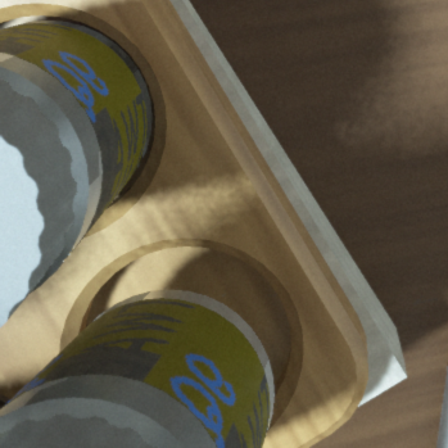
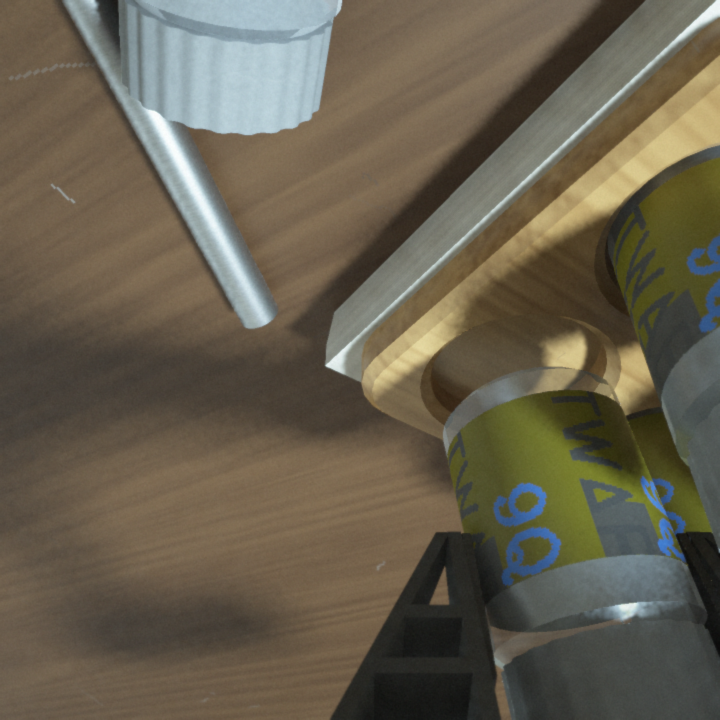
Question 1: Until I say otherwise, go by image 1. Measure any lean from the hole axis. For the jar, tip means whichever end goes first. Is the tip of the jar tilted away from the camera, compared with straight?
Yes
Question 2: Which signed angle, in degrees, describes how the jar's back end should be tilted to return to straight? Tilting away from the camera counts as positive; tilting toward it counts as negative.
+4°
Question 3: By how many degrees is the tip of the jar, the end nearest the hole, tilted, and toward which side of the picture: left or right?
7° to the right
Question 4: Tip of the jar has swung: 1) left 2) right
2
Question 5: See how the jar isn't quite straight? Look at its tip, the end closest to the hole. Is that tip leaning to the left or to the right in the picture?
Right
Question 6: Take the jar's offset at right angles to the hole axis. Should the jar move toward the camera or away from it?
toward
